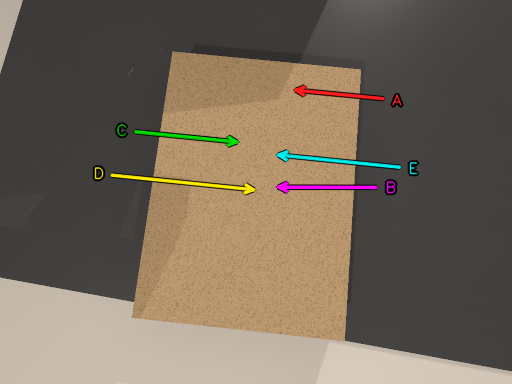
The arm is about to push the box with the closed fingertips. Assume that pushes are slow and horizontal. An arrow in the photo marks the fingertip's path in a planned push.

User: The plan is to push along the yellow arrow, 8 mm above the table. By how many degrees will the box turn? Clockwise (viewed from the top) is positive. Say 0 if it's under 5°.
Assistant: 0
